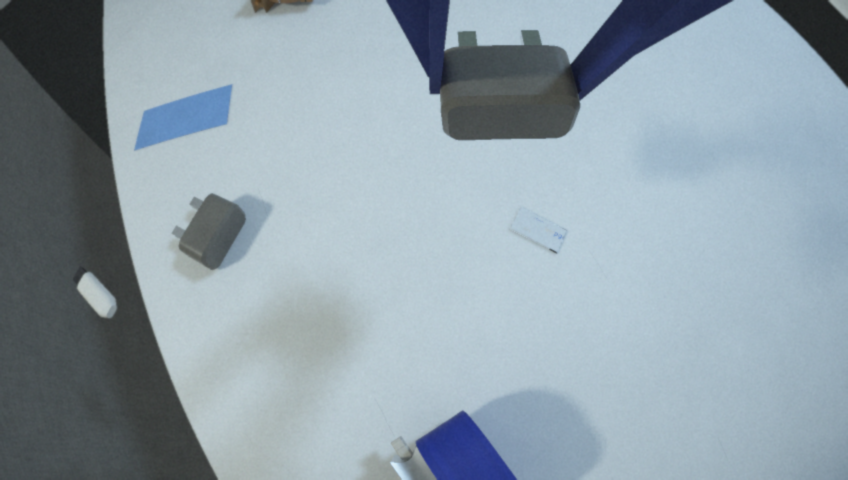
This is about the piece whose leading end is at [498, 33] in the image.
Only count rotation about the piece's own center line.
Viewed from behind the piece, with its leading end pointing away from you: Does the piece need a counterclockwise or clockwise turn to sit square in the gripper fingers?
Clockwise
